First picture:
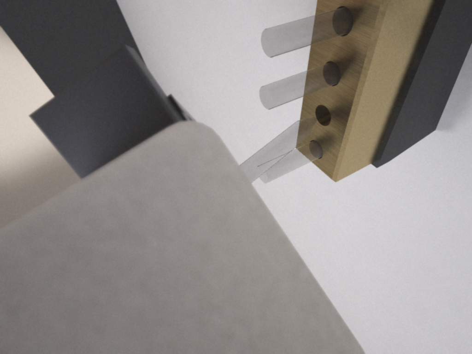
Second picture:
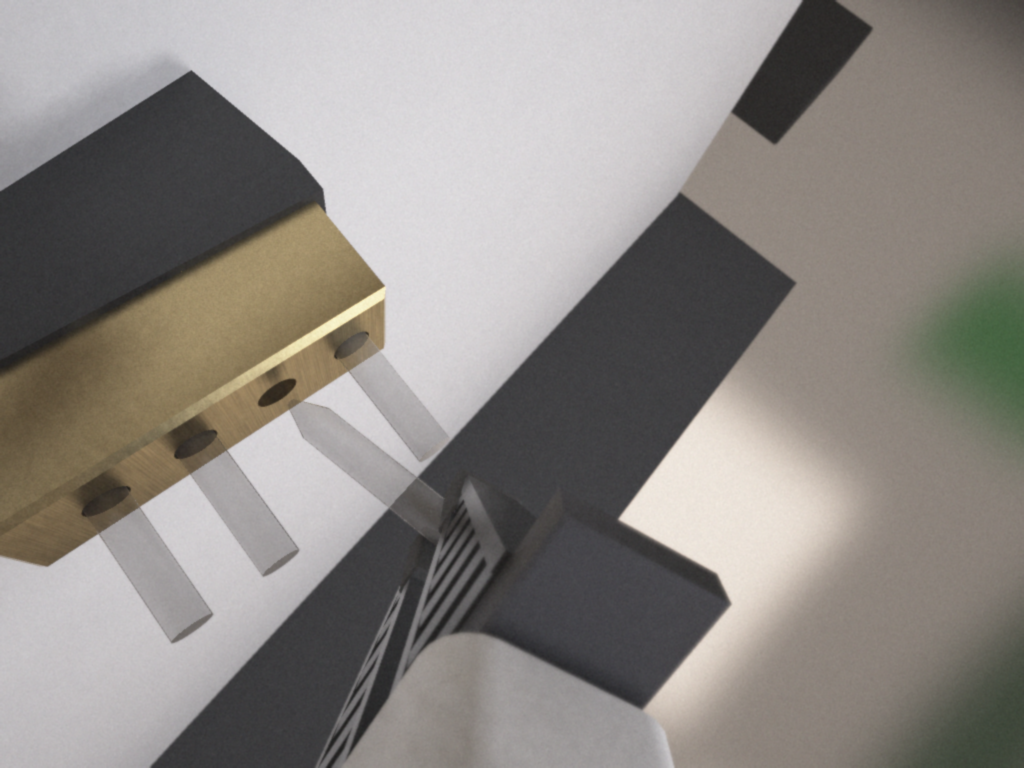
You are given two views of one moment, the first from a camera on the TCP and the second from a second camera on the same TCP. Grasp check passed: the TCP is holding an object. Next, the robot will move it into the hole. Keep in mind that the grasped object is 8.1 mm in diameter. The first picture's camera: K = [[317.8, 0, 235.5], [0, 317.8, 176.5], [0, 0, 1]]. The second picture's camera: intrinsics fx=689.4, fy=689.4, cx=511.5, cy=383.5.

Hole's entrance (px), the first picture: x=322, y=115
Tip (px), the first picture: x=315, y=119
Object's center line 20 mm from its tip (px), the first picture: x=280, y=146
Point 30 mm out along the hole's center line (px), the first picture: x=263, y=140
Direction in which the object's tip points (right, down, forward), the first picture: [0.76, -0.60, 0.26]
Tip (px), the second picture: x=291, y=402
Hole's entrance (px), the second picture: x=277, y=392
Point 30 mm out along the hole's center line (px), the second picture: x=362, y=505
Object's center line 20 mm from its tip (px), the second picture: x=362, y=459
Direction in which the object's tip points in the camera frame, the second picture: [-0.79, -0.58, 0.21]
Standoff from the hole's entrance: 0.3 cm
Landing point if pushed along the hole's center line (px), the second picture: x=282, y=391
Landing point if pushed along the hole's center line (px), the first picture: x=321, y=116
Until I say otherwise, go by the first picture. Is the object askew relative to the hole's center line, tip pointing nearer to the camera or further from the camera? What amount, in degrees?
3.8° nearer
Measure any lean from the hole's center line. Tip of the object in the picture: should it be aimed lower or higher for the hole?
lower
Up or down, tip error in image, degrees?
Up 13.4°
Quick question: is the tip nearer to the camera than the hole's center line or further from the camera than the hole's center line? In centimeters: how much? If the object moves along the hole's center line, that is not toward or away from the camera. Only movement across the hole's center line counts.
0.1 cm further
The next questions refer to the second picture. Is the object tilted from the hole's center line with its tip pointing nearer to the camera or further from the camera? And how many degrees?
6.0° further
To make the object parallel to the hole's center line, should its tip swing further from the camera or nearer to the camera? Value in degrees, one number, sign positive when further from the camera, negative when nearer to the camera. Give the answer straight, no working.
-6.0
